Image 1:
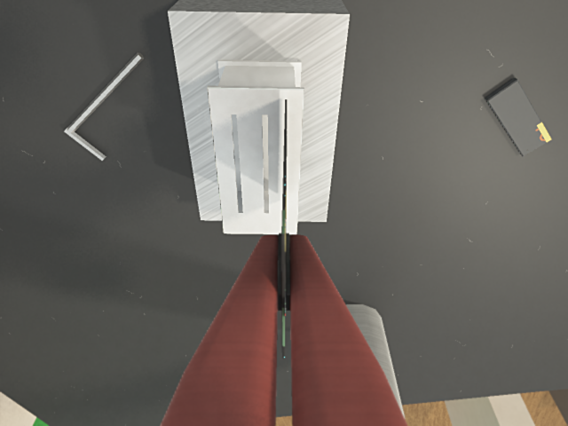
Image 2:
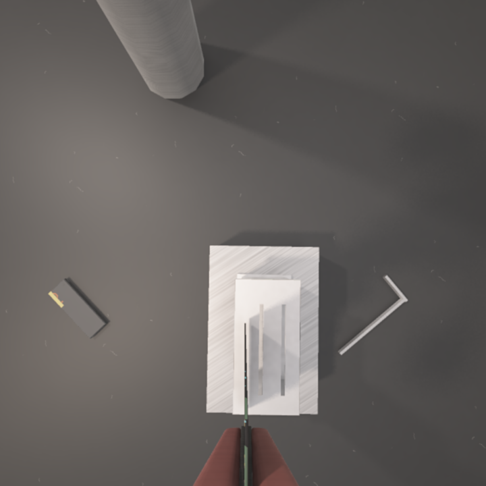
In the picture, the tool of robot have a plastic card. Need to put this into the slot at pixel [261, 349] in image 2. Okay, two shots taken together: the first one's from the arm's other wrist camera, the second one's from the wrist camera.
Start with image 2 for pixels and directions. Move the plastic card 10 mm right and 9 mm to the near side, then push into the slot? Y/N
Yes. It's already straight, so go ahead.
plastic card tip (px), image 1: (285, 155)
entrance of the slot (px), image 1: (265, 168)
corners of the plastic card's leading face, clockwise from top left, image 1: (285, 102), (287, 102), (286, 200), (284, 200)
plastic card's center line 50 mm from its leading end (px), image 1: (284, 225)
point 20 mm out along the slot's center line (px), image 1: (264, 193)
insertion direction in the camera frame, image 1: [0.00, -0.63, 0.78]
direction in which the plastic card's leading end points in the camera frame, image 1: [0.01, -0.61, 0.79]
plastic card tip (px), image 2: (245, 367)
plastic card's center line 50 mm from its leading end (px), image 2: (245, 426)
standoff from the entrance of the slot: 4 mm
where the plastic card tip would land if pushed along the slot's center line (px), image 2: (245, 365)
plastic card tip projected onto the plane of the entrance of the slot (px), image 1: (285, 151)
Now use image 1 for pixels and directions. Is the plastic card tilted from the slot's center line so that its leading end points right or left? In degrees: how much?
right, 1 degree
